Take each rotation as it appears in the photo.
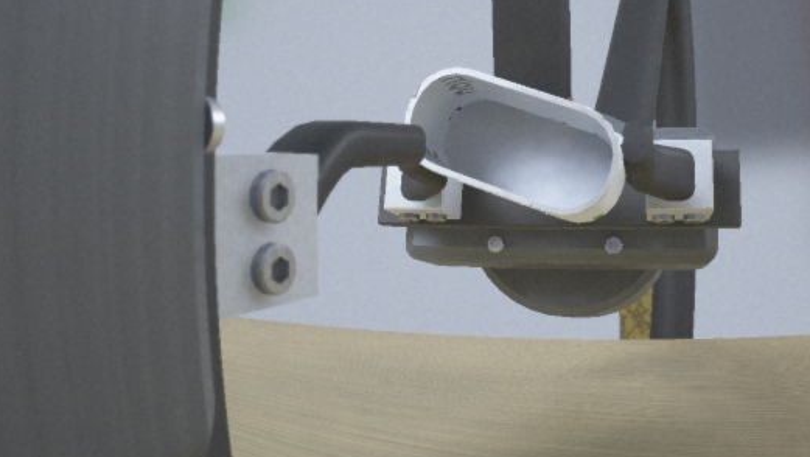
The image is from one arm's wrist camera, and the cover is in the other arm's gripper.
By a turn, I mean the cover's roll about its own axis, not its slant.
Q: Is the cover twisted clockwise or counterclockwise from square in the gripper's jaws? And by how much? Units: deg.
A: 20 degrees clockwise
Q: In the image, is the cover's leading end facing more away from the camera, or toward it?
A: toward
